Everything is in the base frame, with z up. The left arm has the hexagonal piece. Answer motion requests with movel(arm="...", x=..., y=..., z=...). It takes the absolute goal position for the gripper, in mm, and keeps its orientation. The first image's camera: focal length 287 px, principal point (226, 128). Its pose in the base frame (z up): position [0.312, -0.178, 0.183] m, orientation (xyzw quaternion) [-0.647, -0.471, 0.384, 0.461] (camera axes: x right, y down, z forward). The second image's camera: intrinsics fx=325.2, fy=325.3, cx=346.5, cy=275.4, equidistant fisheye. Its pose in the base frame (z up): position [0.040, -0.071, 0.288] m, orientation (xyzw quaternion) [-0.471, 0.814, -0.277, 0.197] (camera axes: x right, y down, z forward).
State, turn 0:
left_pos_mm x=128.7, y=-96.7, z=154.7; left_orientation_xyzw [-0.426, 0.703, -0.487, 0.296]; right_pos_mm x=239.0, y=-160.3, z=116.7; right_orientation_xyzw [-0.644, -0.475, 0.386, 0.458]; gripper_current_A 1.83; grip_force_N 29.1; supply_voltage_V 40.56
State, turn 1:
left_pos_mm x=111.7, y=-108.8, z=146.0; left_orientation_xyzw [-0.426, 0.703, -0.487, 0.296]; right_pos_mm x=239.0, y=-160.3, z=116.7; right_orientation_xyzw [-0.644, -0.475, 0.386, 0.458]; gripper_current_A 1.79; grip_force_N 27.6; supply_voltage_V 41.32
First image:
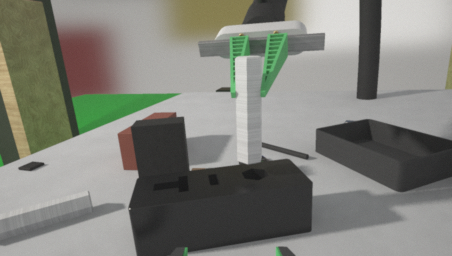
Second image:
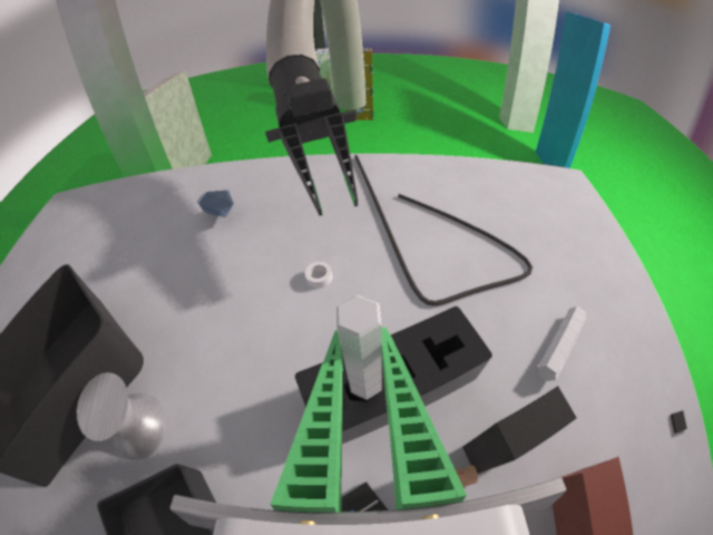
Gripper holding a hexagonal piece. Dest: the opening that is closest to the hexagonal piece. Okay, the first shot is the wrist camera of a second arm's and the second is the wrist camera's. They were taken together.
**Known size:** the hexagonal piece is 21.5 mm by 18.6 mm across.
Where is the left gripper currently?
x=111.7, y=-108.8, z=146.0
